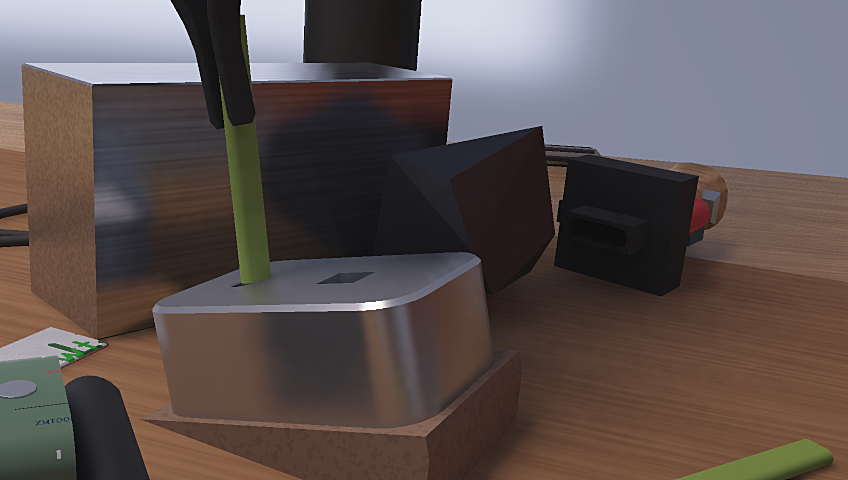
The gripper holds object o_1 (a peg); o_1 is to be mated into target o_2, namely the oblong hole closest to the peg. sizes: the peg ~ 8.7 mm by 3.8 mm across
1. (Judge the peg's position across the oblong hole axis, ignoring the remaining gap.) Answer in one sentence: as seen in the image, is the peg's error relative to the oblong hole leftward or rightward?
Its error is rightward.
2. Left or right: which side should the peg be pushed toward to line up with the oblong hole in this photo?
left
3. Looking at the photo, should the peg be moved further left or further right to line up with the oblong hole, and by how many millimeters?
Further left, 2 mm
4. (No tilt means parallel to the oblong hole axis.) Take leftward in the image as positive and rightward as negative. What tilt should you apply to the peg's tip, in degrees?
-4.1°
